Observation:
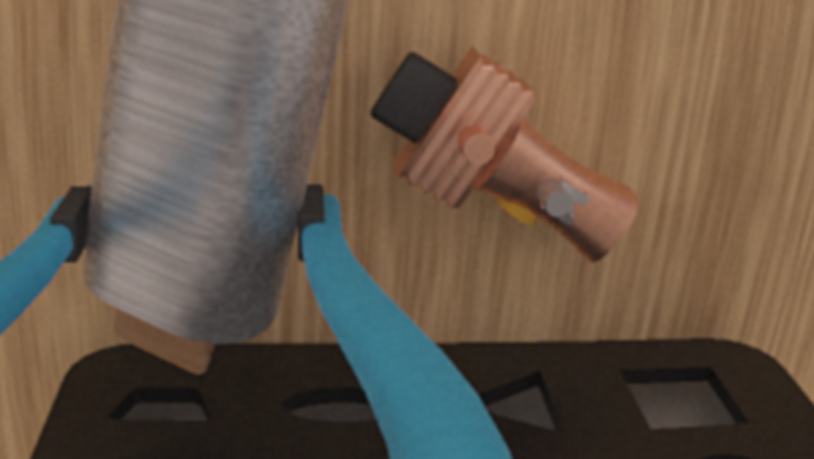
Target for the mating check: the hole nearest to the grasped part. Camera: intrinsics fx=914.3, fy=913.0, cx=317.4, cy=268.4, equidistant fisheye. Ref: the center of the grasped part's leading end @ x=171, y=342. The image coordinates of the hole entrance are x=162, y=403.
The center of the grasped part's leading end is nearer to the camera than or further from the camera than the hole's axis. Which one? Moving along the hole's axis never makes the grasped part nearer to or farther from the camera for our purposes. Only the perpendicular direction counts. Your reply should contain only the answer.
Nearer
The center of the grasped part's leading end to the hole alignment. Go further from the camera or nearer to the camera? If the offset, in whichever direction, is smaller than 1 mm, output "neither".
Further
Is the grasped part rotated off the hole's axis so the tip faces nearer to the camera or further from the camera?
Further
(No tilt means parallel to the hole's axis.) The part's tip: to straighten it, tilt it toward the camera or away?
Toward, by 4.8°.
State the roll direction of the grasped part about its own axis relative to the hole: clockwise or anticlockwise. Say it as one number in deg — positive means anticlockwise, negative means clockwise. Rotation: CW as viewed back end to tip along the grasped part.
-25.0
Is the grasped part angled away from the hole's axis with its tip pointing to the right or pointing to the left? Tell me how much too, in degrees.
Left, 11.2°
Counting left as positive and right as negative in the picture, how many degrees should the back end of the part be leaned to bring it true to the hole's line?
11.2°
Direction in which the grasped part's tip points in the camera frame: [-0.21, 0.86, 0.46]
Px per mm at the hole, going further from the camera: 2.6
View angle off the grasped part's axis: 56.5°
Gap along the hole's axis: 16 mm
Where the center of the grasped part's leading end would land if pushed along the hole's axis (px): x=176, y=408
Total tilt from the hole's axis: 12.1°
